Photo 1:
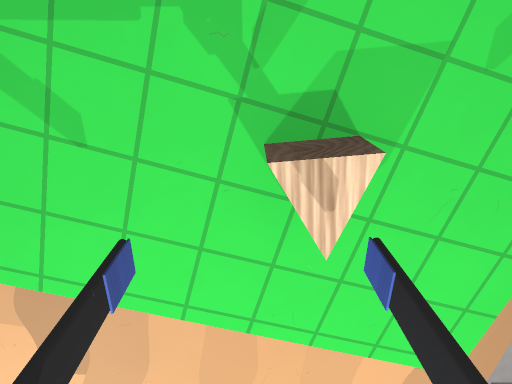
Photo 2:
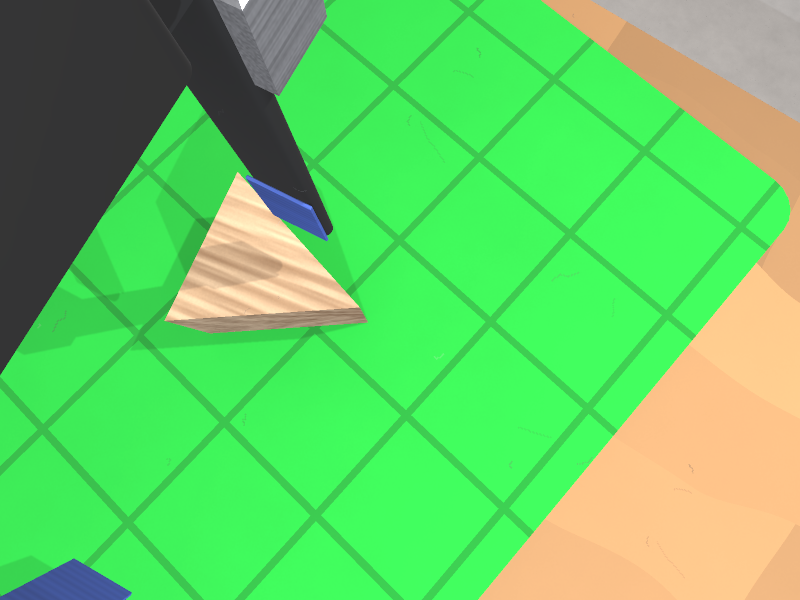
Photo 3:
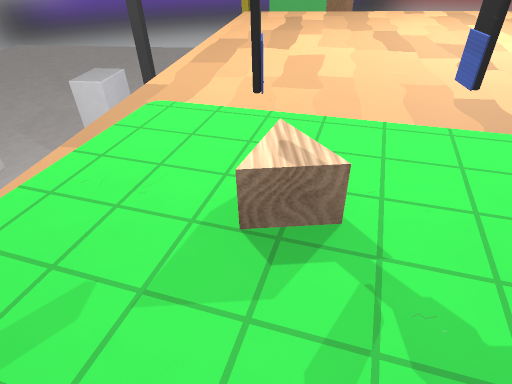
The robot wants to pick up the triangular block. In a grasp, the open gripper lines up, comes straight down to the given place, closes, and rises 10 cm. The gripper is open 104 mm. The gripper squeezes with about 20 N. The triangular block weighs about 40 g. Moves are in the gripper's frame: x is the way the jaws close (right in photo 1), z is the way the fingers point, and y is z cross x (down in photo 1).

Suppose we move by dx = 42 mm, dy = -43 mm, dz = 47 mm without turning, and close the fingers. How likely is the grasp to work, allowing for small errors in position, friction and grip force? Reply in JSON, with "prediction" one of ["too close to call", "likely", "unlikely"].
{"prediction": "too close to call"}
